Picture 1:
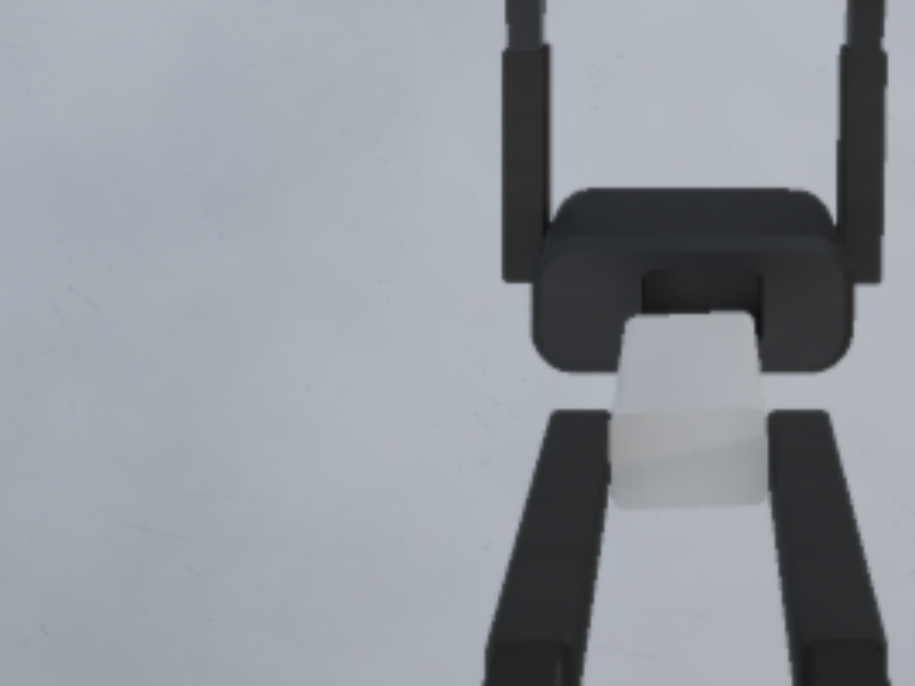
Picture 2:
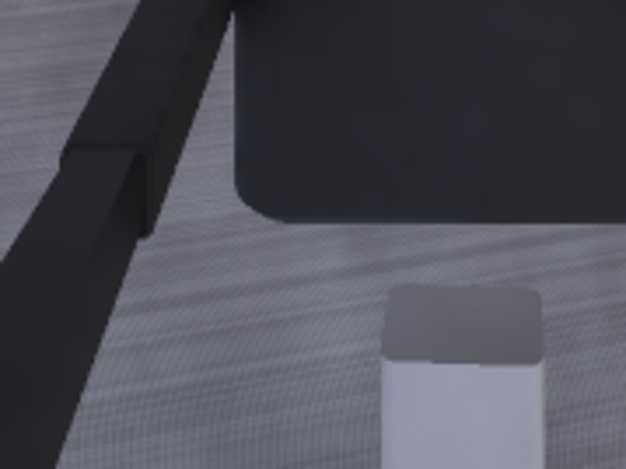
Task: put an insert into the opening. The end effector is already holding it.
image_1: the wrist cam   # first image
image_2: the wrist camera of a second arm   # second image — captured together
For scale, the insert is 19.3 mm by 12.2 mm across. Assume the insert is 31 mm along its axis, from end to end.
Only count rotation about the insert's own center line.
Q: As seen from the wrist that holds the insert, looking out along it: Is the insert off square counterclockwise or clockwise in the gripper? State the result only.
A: counterclockwise
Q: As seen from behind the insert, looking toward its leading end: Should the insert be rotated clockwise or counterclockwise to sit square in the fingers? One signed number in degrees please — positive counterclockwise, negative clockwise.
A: -3
